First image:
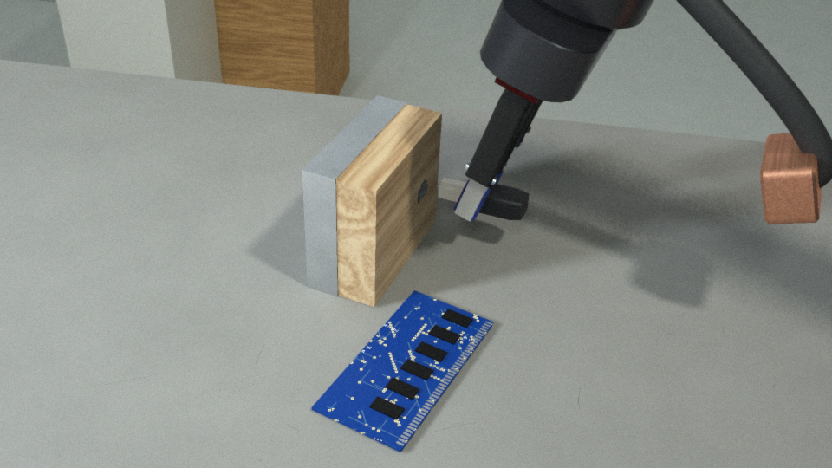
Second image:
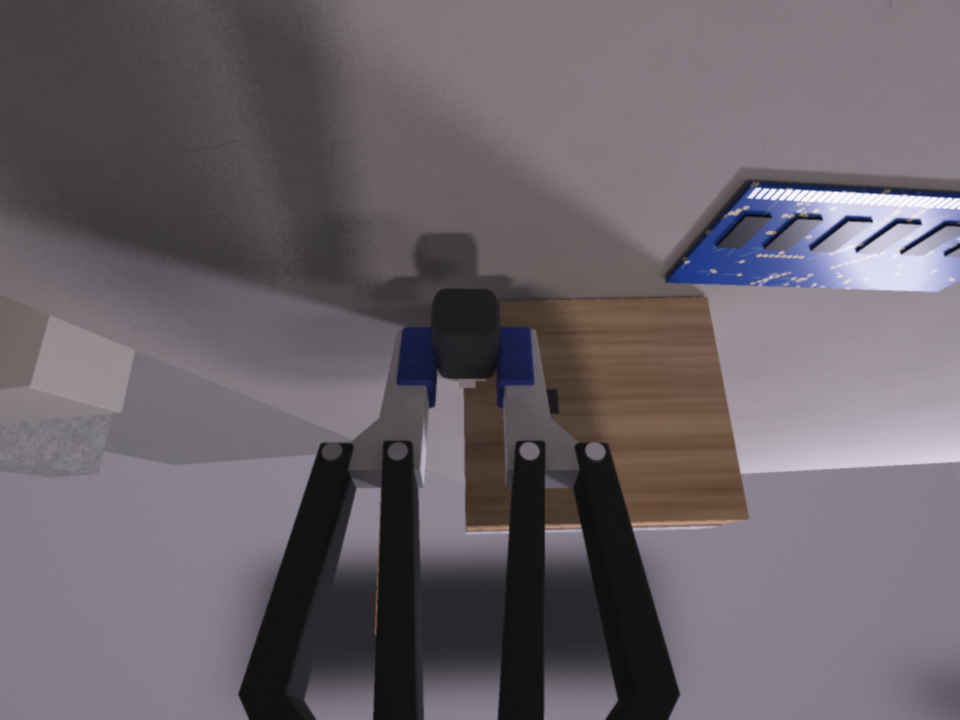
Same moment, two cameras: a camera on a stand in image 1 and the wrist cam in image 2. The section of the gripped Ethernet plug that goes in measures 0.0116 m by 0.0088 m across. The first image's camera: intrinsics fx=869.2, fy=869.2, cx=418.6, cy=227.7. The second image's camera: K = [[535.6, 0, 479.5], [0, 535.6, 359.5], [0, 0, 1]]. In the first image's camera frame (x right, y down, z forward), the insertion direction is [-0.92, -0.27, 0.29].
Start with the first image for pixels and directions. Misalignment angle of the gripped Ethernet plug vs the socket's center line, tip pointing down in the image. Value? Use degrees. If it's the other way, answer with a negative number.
+2
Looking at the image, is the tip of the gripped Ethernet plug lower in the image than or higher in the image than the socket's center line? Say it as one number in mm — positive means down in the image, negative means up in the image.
-5.0
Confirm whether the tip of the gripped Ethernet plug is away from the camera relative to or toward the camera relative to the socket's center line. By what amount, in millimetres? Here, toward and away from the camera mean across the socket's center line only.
away, 23.5 mm
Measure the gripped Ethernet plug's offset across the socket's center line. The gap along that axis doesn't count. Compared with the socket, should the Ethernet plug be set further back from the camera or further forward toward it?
Further forward
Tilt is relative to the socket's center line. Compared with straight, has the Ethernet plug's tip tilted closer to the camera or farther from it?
Farther from the camera.
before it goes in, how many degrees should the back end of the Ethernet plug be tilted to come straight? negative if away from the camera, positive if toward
-2°
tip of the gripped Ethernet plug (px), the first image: (441, 187)
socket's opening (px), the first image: (422, 191)
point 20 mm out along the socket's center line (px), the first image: (456, 201)
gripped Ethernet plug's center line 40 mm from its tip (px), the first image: (508, 202)
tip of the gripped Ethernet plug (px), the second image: (467, 371)
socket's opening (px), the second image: (537, 401)
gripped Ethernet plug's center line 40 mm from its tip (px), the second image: (465, 326)
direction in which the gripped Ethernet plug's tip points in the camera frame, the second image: [-0.01, 0.30, 0.95]
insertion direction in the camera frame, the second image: [0.00, 0.35, 0.94]
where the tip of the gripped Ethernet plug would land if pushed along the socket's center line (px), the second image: (467, 374)
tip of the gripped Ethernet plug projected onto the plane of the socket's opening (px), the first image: (436, 186)
